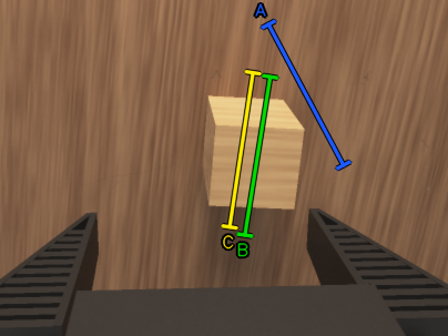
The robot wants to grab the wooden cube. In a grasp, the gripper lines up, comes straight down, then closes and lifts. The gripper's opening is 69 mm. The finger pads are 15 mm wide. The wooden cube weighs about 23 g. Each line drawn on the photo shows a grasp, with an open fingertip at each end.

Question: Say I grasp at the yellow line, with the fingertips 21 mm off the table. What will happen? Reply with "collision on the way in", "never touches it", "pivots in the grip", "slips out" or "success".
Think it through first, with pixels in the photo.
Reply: Open fingertips: [229, 227] and [252, 72]
Way in: clear.
The fingers overlap it by 13 mm from their tips.
Width at the pads: 34 mm
Once gripped, the pads press on it head-on.
Weight: about 23 g
Center of mass: [248, 149], 4 mm horizontally from the middle of where it's gripped
The pads can hold that.
Answer: success
